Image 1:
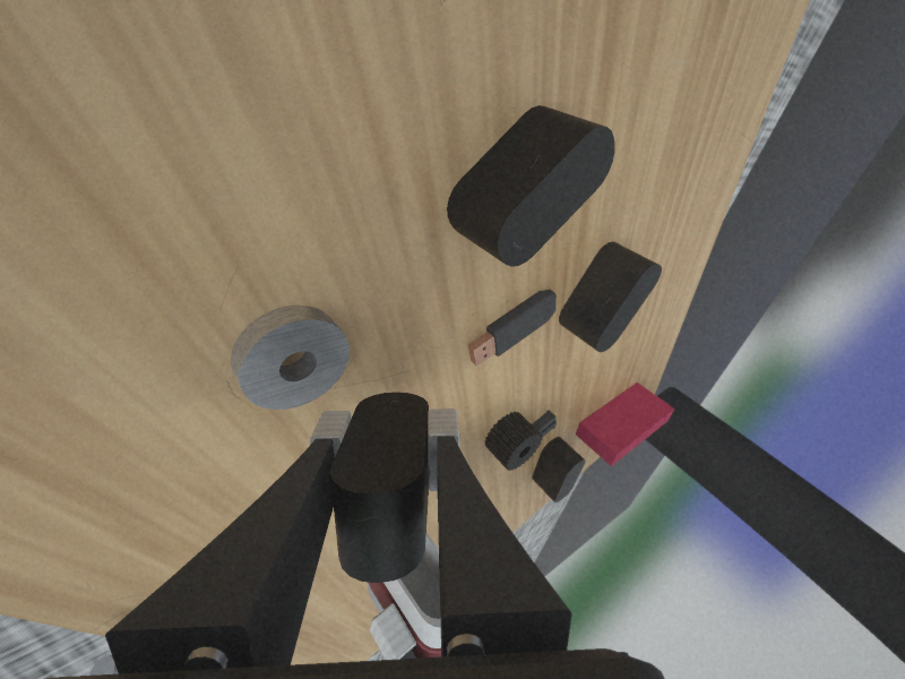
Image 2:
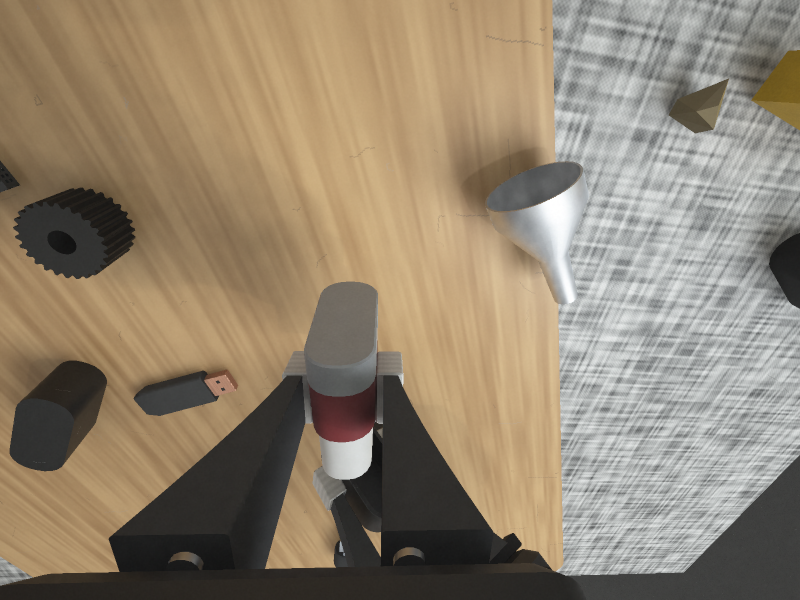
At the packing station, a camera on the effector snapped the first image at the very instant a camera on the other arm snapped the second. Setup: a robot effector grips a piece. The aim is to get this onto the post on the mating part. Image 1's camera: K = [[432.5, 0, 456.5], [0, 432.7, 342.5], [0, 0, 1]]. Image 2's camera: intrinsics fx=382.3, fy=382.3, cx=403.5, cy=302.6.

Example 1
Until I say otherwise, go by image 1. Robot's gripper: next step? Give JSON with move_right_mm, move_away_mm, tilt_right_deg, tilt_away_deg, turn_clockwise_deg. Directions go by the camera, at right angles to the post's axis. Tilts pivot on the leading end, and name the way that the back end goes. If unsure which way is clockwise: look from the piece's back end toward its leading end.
{"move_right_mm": 8.7, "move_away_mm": -1.7, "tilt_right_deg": 3, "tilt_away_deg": -20, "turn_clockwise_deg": -39}
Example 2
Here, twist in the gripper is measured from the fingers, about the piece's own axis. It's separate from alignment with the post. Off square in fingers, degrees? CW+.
+2°
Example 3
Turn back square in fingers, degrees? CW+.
-2°
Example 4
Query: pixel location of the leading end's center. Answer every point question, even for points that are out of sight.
(389, 509)
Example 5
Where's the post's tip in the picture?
(415, 559)
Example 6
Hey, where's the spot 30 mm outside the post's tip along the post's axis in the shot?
(418, 514)
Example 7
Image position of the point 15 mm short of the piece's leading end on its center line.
(387, 467)
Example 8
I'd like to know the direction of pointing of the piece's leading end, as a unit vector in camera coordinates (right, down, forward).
[-0.01, 0.94, 0.33]
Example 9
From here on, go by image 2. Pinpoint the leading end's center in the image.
(367, 460)
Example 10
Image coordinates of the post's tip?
(350, 425)
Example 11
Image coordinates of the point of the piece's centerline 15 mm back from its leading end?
(363, 470)
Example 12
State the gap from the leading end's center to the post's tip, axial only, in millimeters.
29.6
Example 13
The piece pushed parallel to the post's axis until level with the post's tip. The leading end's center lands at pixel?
(367, 412)
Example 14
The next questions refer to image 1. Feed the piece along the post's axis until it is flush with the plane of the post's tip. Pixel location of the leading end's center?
(390, 555)
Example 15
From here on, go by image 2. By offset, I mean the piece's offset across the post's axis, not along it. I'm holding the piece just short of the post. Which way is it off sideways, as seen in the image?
Right.
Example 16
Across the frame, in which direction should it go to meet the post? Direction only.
left
